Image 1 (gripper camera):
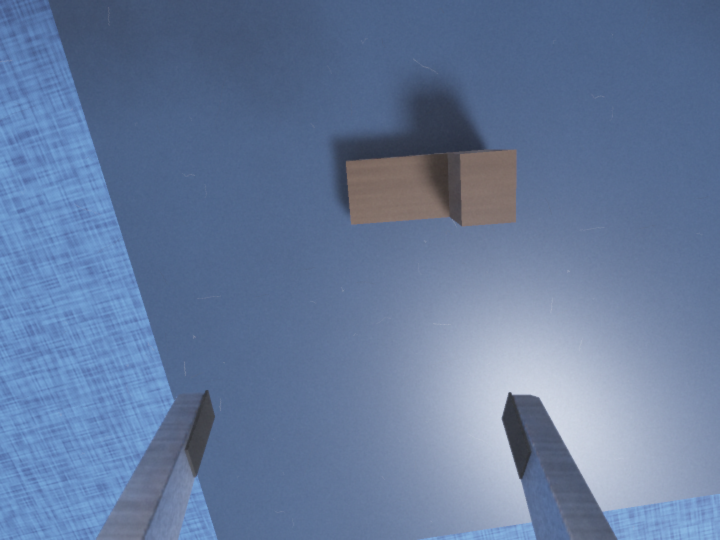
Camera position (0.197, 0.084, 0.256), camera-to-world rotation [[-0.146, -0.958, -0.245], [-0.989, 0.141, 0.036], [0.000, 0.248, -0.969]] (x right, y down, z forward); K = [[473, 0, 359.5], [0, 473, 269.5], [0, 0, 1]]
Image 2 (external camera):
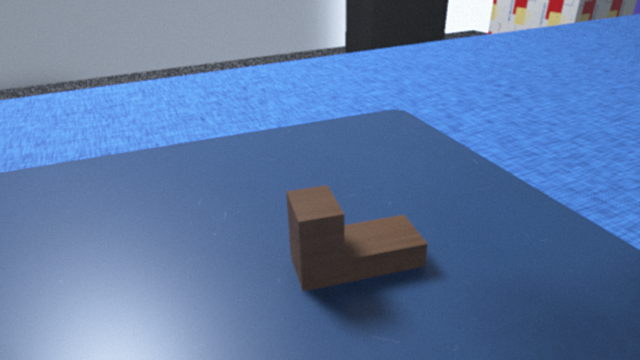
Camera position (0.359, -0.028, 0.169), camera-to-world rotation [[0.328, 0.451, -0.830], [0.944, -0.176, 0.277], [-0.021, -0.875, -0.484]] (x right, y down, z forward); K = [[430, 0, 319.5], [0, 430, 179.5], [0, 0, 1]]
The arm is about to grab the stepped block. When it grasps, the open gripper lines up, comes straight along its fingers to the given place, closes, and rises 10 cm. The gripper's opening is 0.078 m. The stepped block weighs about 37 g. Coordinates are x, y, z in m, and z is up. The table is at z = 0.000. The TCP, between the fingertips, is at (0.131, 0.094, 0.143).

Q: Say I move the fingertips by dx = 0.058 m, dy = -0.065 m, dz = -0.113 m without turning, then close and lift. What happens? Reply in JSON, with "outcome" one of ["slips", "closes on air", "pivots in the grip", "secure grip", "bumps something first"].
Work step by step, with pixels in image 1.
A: Open fingertips: (394, 146) and (562, 147)
Their height above the table: 0.030 m
Way in: clear.
The fingers overlap it by 0.020 m from their tips.
Width at the pads: 0.024 m
Once gripped, the pads press on it head-on.
Weight: about 37 g
Center of mass: (441, 186)
The pads can hold that.
Answer: {"outcome": "secure grip"}

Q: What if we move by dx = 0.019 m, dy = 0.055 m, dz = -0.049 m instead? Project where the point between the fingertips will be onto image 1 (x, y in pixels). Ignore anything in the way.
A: (200, 307)

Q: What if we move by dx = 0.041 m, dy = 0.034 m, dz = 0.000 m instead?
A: (200, 276)

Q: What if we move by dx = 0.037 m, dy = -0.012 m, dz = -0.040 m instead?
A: (377, 235)

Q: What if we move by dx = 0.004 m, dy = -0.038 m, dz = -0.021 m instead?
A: (480, 339)
